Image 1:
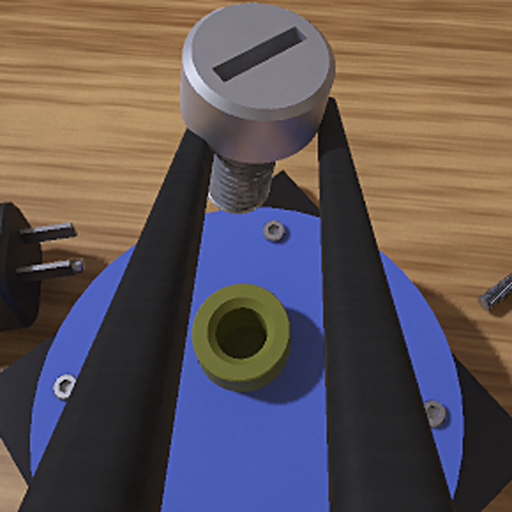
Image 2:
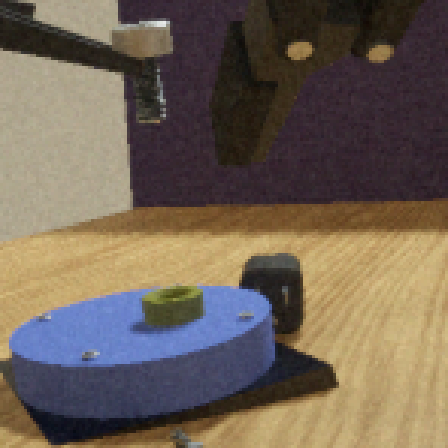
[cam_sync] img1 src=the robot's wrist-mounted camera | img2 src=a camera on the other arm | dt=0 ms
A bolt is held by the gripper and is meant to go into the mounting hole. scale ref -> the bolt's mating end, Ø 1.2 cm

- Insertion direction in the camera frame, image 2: [0.15, 0.99, 0.05]
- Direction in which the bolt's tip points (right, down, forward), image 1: [-0.15, 0.62, 0.77]

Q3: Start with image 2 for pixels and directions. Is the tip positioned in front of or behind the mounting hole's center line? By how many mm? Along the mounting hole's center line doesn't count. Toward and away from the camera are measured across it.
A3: 4.3 mm in front

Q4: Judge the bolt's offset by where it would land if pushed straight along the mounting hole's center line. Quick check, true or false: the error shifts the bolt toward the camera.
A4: True
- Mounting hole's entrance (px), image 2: (171, 293)
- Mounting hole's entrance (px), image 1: (241, 330)
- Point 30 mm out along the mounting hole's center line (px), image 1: (232, 287)
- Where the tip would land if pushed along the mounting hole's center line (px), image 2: (177, 295)
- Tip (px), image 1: (237, 187)
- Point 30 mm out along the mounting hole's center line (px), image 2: (161, 221)
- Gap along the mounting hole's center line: 70.9 mm
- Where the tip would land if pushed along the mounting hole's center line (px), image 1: (255, 316)
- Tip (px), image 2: (152, 120)
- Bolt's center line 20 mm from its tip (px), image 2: (145, 69)

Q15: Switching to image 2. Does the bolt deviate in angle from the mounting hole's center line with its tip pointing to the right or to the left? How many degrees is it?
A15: 1° left

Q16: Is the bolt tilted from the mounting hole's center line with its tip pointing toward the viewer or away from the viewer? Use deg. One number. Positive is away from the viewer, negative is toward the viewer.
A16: +10

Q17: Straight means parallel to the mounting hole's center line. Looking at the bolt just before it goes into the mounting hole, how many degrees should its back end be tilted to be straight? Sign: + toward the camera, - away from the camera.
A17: -10°
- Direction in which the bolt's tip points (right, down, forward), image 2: [0.16, 0.96, 0.21]

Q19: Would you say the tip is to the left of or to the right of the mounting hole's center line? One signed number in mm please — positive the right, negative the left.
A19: +2.3

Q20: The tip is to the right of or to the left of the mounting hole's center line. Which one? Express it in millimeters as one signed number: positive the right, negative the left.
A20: +2.3
